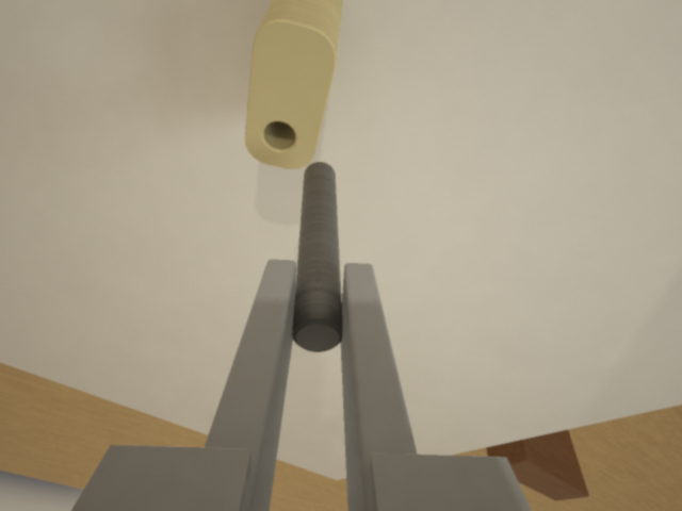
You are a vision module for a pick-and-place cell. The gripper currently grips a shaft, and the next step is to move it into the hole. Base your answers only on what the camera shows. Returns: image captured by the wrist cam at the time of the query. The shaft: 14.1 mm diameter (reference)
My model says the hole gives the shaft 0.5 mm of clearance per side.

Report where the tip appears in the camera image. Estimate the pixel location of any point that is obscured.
(319, 175)
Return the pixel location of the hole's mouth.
(279, 137)
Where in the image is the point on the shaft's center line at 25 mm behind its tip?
(319, 205)
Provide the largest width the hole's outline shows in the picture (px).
33
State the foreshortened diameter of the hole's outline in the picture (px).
28
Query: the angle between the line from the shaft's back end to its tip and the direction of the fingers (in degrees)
16
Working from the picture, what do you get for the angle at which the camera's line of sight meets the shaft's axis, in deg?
28
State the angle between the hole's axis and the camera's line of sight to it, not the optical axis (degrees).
33
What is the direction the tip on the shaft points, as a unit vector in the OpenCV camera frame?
[-0.02, -0.63, 0.77]
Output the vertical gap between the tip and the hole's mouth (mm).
18.3
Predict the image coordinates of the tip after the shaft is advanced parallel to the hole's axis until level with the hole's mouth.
(322, 151)
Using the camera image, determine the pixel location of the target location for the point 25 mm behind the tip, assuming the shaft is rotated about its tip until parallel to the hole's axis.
(315, 212)
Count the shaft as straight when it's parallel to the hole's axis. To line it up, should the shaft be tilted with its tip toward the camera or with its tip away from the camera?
Tilt it 9° with its tip toward the camera.
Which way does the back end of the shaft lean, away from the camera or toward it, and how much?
Toward the camera, 9 degrees.
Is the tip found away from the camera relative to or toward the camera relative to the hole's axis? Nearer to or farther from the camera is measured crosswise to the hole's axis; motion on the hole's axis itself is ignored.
away
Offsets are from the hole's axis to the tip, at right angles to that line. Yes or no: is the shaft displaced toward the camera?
No
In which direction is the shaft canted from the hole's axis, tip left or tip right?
left
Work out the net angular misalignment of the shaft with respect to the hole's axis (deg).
9
